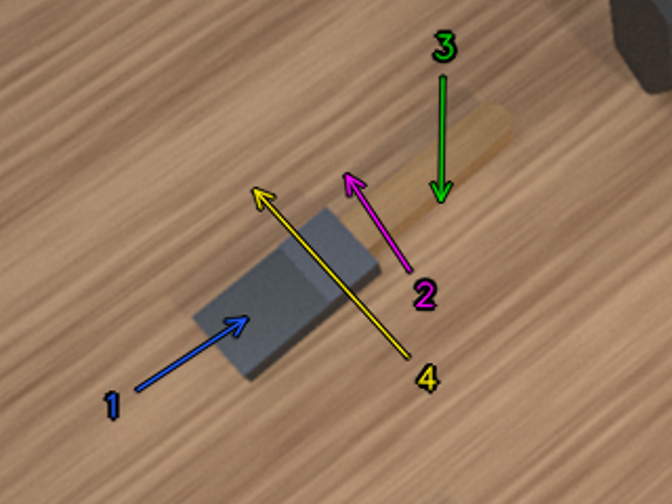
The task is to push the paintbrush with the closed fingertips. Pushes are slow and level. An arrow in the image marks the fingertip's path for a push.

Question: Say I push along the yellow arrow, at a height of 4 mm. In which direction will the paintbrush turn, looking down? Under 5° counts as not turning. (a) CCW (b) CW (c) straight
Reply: b
